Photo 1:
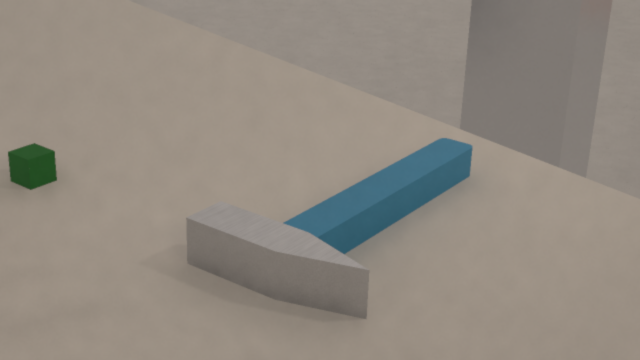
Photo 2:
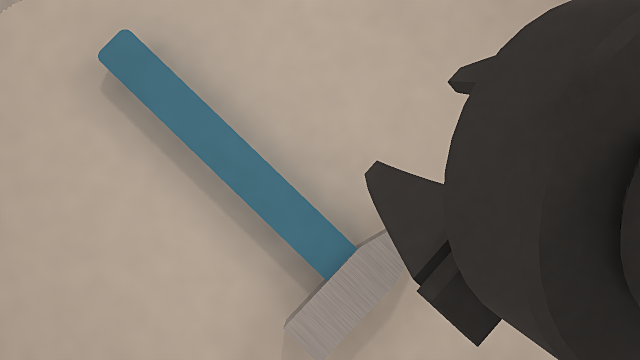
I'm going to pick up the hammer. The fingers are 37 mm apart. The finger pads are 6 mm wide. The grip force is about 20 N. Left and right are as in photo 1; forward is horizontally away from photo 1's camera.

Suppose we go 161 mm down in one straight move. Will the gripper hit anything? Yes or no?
No
